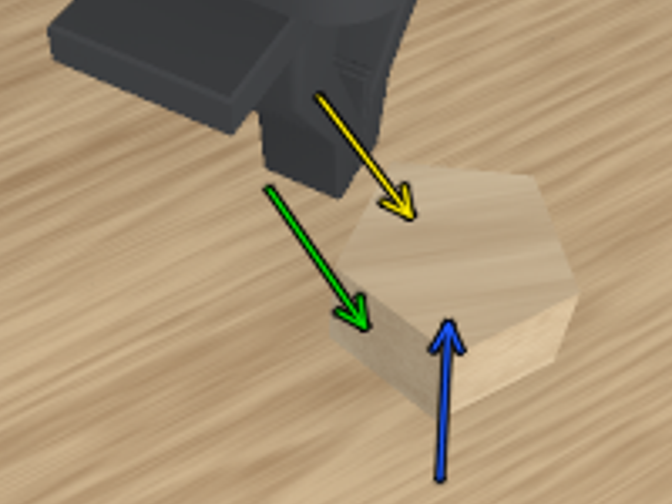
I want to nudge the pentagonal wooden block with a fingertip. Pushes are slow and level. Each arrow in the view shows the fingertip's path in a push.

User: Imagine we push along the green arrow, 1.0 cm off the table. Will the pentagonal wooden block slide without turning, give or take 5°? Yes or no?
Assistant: No
